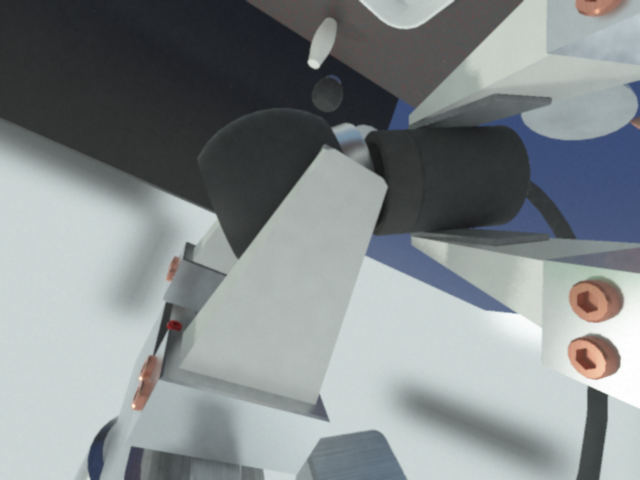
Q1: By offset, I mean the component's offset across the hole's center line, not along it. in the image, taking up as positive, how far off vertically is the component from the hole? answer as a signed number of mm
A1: +7 mm
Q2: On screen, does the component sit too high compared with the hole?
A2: Yes
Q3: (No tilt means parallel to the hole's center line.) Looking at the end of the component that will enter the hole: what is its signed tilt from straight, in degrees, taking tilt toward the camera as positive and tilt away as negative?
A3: -3°
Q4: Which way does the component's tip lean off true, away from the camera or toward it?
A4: Away
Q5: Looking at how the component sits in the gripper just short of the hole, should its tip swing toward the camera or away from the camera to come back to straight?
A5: Its tip should swing 3° toward the camera.
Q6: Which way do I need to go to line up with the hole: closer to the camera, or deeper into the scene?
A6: Closer to the camera.
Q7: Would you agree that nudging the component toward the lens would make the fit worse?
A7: No
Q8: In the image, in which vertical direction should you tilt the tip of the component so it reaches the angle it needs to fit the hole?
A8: Down
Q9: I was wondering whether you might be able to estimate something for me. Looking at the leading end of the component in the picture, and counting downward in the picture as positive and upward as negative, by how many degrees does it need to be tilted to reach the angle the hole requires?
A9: +16°
